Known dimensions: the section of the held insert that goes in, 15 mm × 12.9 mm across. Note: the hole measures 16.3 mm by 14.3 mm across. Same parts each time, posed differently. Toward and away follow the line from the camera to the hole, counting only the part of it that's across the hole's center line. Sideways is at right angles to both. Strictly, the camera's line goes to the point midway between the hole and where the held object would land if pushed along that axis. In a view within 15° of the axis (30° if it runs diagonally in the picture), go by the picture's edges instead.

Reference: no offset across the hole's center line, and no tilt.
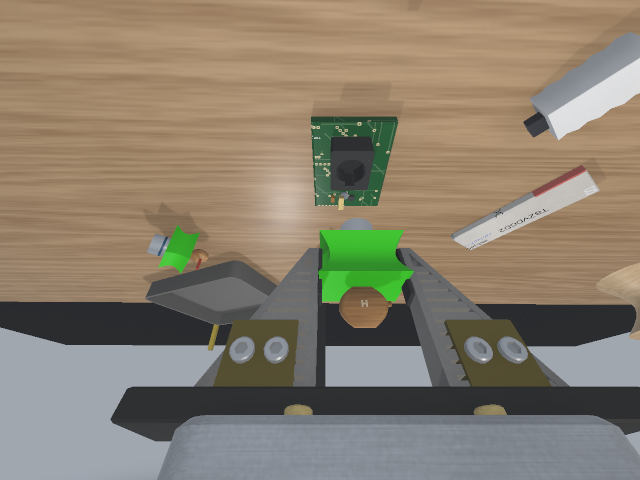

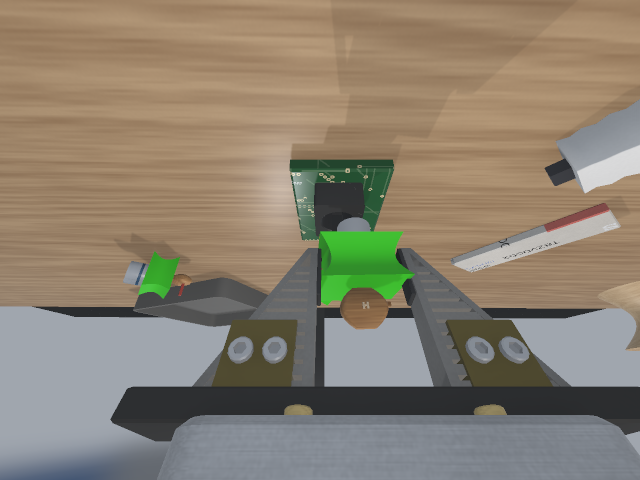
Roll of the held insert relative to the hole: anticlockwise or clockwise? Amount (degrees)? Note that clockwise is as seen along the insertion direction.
5° clockwise
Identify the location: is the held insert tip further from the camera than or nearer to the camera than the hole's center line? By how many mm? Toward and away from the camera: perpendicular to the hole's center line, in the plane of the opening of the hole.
2.6 mm nearer
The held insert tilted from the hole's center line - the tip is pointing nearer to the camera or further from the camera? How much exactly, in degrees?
2° further
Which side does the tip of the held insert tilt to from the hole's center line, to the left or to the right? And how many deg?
3° left
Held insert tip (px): [352, 226]

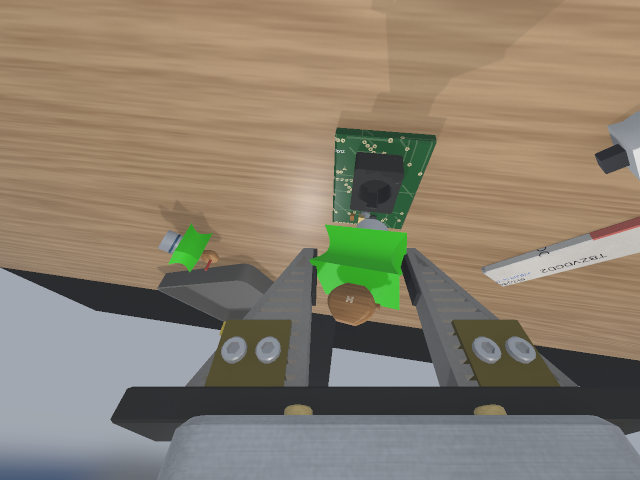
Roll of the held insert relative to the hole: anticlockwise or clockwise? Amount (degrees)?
14° anticlockwise
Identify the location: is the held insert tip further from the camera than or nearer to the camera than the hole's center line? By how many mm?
3.9 mm further
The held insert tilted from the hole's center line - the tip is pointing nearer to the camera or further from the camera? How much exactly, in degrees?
2° further
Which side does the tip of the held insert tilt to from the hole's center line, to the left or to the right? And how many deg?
11° right
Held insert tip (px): [372, 229]

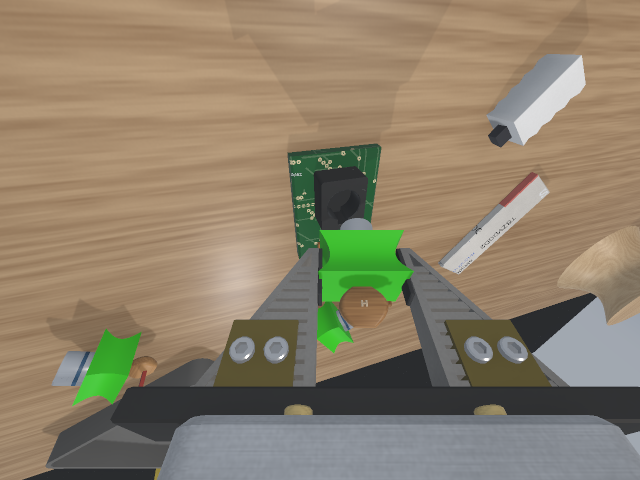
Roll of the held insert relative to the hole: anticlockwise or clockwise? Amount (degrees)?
2° anticlockwise
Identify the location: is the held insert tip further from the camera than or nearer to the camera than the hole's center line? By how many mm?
5.2 mm further
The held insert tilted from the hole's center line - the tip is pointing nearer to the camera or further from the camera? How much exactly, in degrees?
5° nearer
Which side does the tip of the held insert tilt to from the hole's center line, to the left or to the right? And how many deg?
22° right
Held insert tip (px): [356, 227]

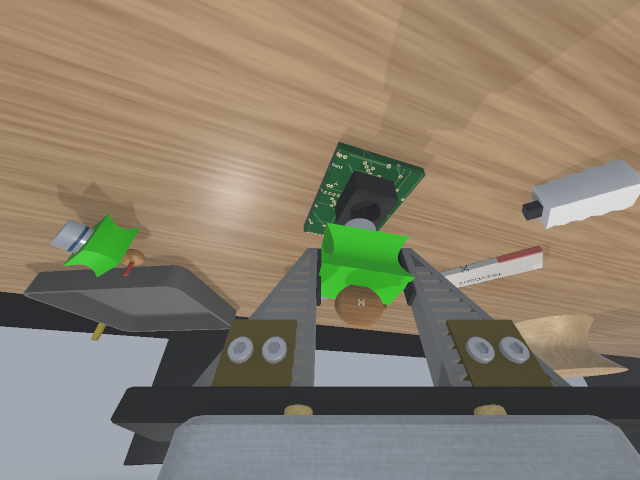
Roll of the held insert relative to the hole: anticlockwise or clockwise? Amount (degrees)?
10° anticlockwise
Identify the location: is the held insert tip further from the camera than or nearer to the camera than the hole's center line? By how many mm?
2.6 mm nearer
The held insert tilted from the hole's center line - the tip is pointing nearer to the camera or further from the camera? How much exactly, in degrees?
2° further
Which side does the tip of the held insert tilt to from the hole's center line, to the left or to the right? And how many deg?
5° right
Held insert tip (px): [359, 228]

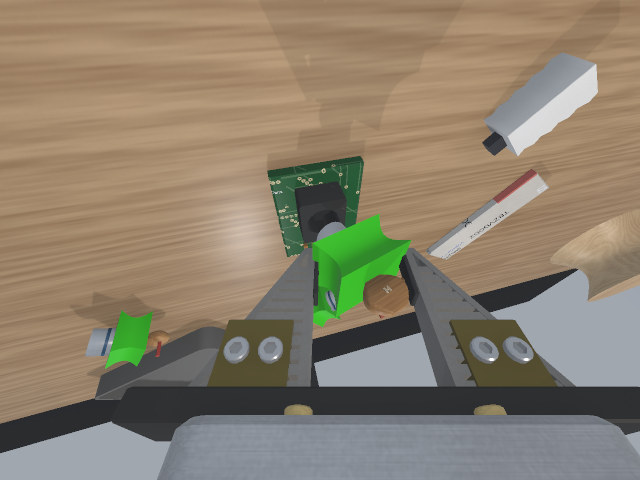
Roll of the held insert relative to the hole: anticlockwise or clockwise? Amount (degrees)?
5° clockwise
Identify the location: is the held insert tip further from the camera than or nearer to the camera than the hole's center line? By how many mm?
2.5 mm nearer
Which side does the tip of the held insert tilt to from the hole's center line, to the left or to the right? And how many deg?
19° left
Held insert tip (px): [329, 234]
